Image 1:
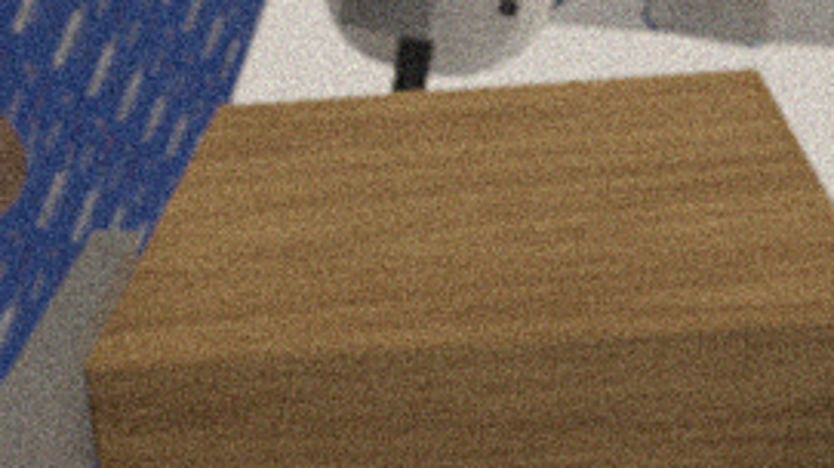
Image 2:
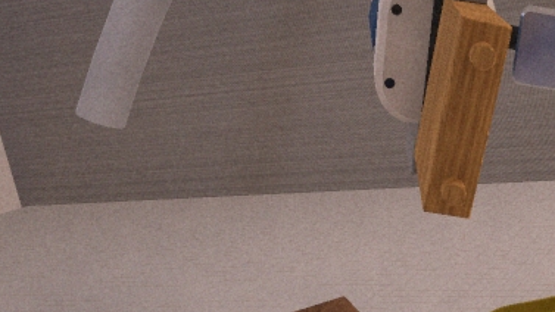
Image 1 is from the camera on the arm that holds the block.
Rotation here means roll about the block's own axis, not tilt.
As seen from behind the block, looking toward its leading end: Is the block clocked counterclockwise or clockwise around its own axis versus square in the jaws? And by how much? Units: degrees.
5° counterclockwise
